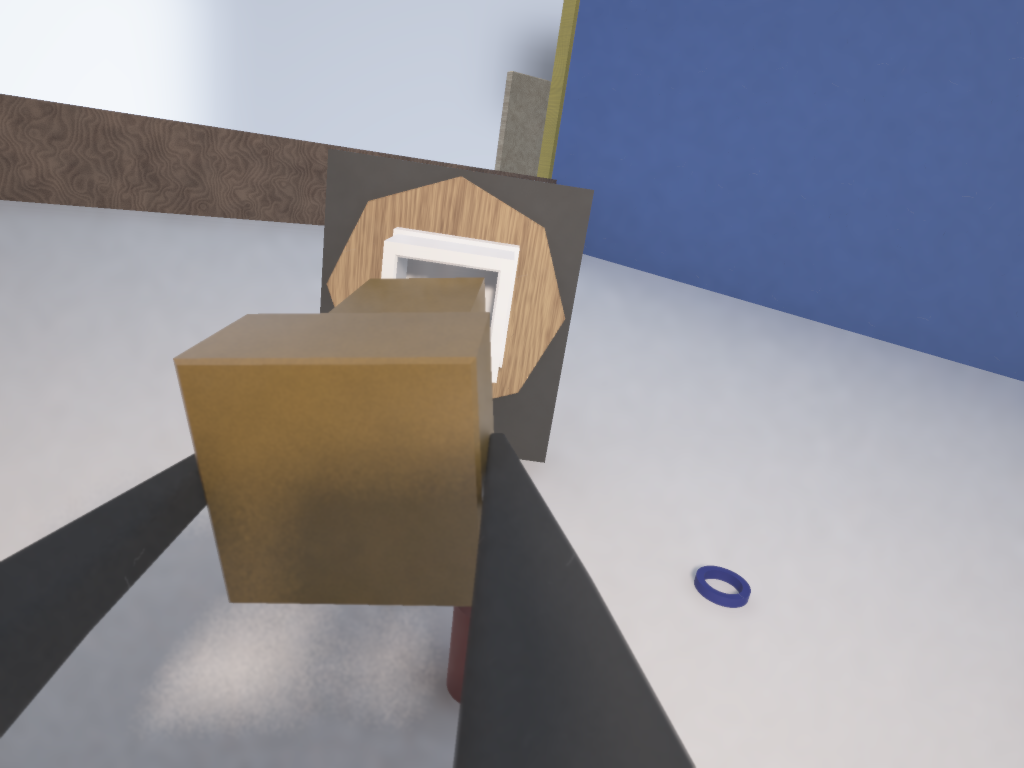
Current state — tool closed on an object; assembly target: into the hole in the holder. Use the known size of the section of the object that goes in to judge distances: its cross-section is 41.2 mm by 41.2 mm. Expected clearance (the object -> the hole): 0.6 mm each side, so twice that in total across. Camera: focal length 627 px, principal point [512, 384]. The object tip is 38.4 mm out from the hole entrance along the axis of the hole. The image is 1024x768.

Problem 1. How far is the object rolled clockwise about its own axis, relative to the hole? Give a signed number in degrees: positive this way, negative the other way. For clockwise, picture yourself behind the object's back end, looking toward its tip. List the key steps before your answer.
Across its tip, its midline runs from [375, 333] to [486, 333]
Matched to the hole, that would run from [375, 324] to [486, 341]
So it's rolled about 9° anticlockwise
So: -9

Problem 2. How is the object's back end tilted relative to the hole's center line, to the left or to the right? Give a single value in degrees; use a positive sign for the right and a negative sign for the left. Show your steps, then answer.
Tip at [430, 333]
50 mm back along its center line: [402, 382]
If it were straight, that would be at [408, 374]
The difference has a component of 6.2 px to the left
At about 3.4 px/mm, that's 6.2 / 3.4 = 1.8 mm
Its back end leans asin(1.8 / 50) = 2° that way, so its tip points to the right
So: -2

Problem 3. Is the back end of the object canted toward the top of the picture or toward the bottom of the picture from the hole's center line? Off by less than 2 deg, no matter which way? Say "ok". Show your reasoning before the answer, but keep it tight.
Tip at [430, 333]
50 mm back along its center line: [402, 382]
If it were straight, that would be at [408, 374]
The difference has a component of 7.8 px toward the bottom of the picture
At about 3.24 px/mm, that's 7.8 / 3.24 = 2.4 mm
Its back end leans asin(2.4 / 50) = 3° that way, so its tip points toward the top of the picture
So: down

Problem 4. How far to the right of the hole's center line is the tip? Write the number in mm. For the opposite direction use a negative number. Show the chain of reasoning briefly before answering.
Tip at [430, 333], hole at [442, 314]
Gap along the axis ≈ 38.4 mm
Pushed straight in, it lands at [442, 311]
Its miss has a component of 0.4 px to the right
Scale that way ≈ 2.34 px/mm
Offset = 0.4 / 2.34 = 0.2 mm
So: 0.2
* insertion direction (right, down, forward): [0.01, -0.32, 0.95]
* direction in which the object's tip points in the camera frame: [0.04, -0.36, 0.93]
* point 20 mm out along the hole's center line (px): [436, 325]
